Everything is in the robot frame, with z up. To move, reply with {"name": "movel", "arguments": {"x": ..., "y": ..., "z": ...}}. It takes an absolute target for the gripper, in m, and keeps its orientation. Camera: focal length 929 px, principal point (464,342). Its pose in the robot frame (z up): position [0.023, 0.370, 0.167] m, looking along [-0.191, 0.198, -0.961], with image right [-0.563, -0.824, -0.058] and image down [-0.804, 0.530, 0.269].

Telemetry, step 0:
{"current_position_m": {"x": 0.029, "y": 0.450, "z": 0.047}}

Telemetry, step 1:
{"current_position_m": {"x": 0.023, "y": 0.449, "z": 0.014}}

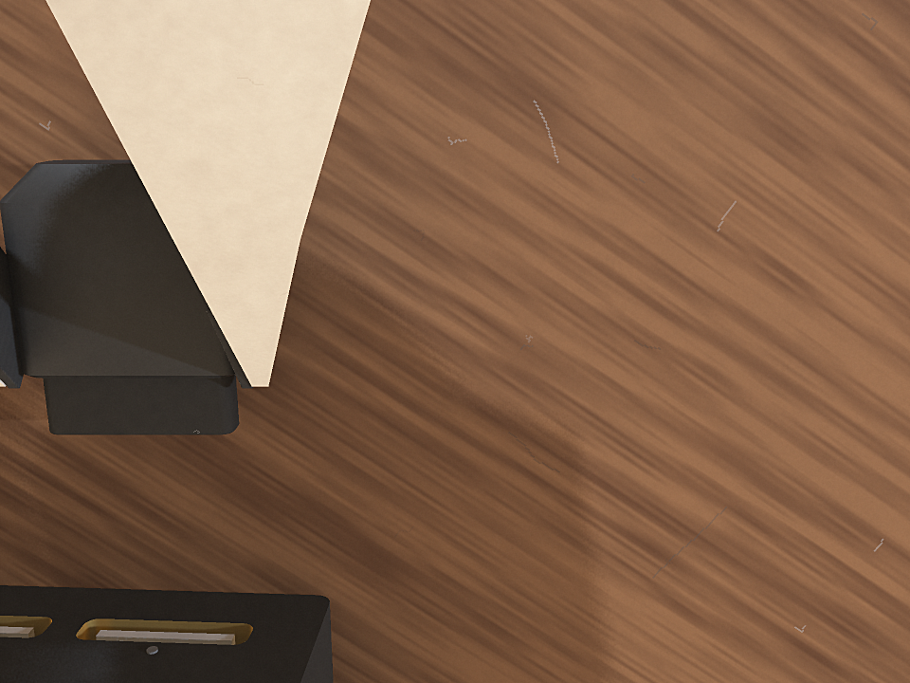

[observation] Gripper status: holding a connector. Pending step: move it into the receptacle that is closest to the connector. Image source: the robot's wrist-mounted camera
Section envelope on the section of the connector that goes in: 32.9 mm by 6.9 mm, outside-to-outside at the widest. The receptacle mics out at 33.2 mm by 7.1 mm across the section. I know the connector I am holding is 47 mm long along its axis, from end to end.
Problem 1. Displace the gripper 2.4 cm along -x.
{"name": "movel", "arguments": {"x": -0.001, "y": 0.449, "z": 0.014}}
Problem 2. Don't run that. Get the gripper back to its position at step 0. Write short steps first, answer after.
Now at {"x": 0.023, "y": 0.449, "z": 0.014}
Move by {"x": 0.006, "y": 0.001, "z": 0.033}
x: 0.023 + 0.006 = 0.029
y: 0.449 + 0.001 = 0.450
z: 0.014 + 0.033 = 0.047
Final answer: {"name": "movel", "arguments": {"x": 0.029, "y": 0.450, "z": 0.047}}
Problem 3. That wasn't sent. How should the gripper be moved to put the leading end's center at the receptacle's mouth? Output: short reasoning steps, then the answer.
Now at {"x": 0.023, "y": 0.449, "z": 0.014}
Move by {"x": -0.034, "y": 0.023, "z": 0.000}
x: 0.023 - 0.034 = -0.011
y: 0.449 + 0.023 = 0.472
z: 0.014 + 0.000 = 0.014
Final answer: {"name": "movel", "arguments": {"x": -0.011, "y": 0.472, "z": 0.014}}
